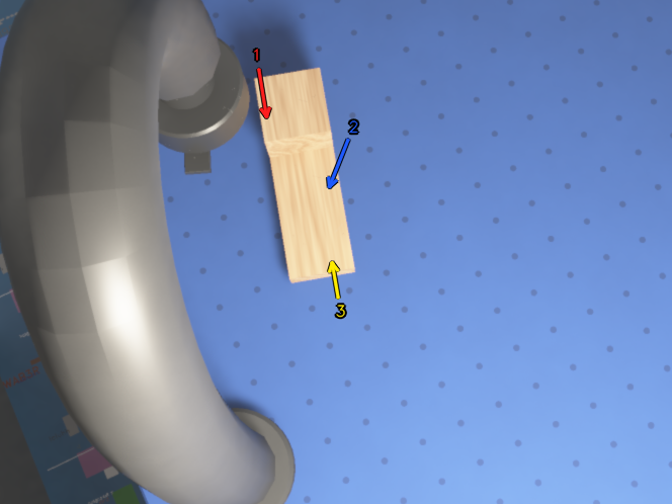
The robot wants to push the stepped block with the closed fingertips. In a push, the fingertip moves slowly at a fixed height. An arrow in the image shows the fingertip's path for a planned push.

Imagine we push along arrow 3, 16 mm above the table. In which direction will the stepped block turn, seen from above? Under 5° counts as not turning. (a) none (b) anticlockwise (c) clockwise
a
